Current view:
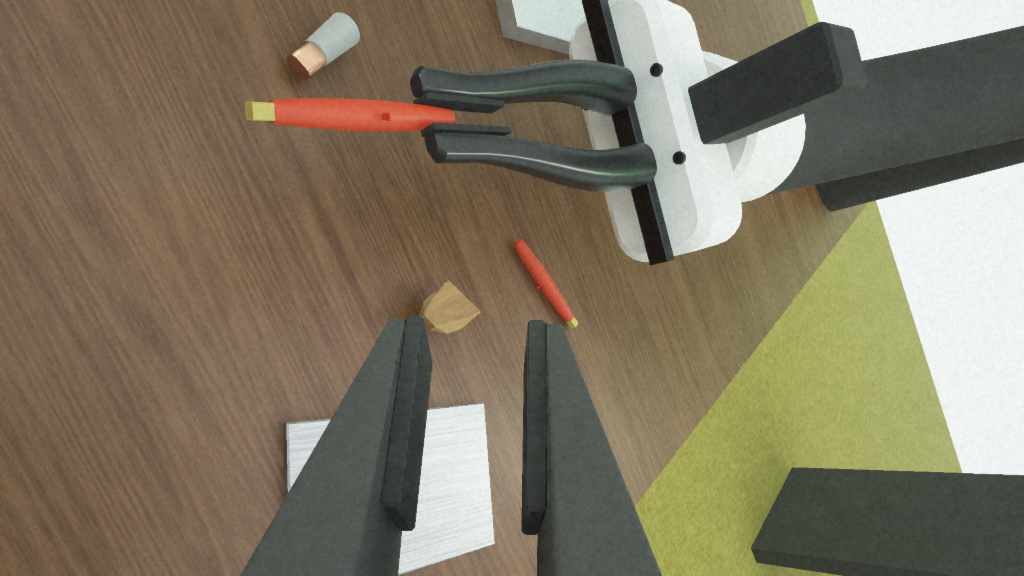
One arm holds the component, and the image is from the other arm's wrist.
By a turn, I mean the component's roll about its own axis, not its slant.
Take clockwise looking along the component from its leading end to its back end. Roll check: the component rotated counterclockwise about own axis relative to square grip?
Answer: no
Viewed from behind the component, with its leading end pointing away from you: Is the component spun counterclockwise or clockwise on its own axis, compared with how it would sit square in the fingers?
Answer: counterclockwise
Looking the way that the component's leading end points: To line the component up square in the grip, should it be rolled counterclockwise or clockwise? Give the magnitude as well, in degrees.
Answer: 24° clockwise
